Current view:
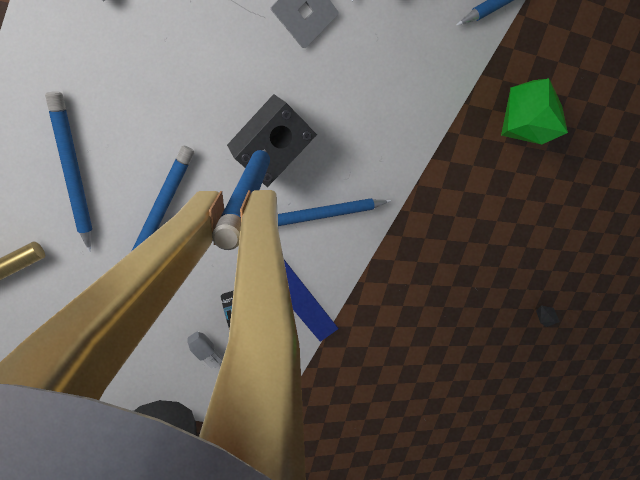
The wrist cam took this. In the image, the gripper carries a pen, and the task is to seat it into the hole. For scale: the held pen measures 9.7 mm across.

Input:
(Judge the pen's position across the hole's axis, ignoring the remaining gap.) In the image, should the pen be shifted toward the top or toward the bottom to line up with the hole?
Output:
Toward the bottom
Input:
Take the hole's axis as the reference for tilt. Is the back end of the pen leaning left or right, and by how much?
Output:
Left, 18°
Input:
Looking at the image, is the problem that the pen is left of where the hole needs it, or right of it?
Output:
It's left of it.
